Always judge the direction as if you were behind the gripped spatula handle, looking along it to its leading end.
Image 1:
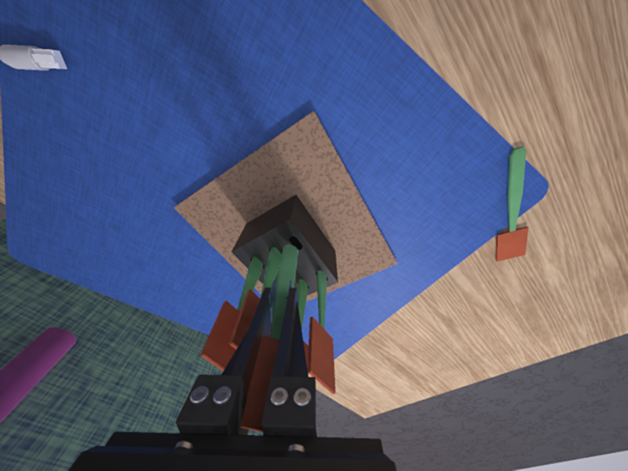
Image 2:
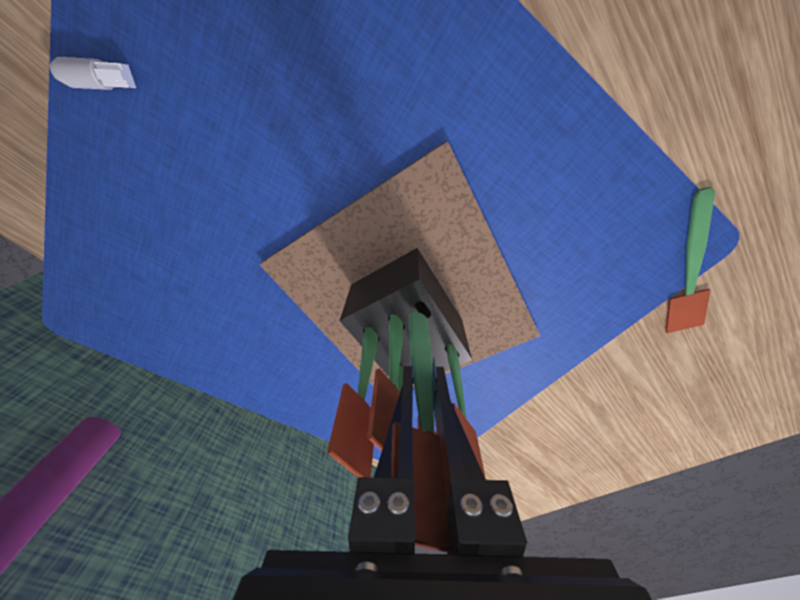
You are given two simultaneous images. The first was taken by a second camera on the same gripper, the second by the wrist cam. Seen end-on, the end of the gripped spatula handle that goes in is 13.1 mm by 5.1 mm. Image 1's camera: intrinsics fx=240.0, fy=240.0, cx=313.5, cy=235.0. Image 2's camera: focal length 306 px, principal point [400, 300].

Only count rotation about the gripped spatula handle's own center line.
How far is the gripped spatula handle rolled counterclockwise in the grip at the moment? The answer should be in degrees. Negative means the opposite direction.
-25

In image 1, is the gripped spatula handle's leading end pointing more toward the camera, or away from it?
away
